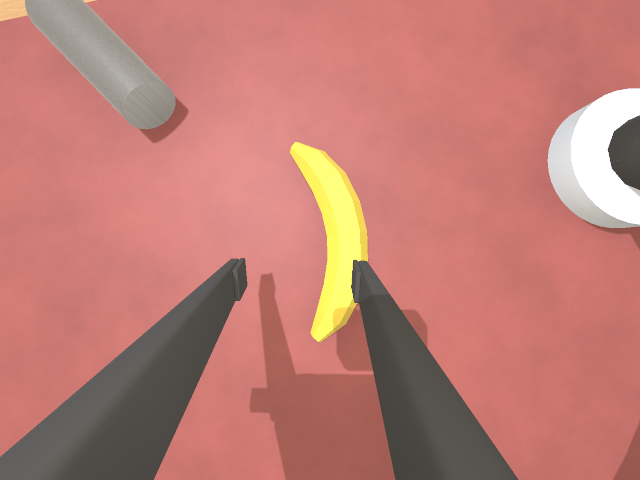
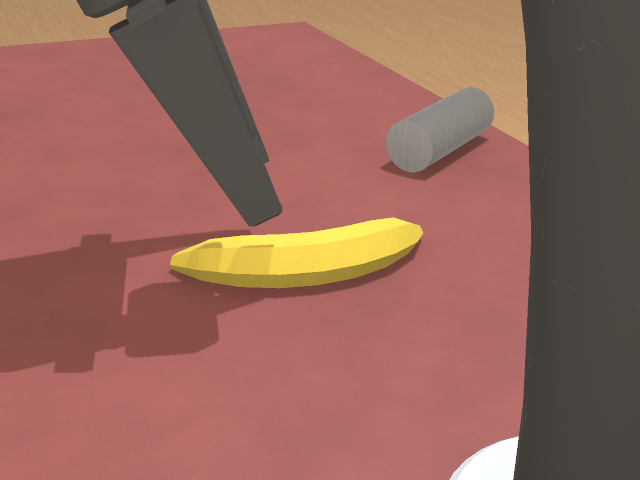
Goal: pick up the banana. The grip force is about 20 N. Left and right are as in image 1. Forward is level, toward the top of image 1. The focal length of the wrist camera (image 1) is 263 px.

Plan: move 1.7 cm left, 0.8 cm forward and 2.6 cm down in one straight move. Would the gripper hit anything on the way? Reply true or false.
true
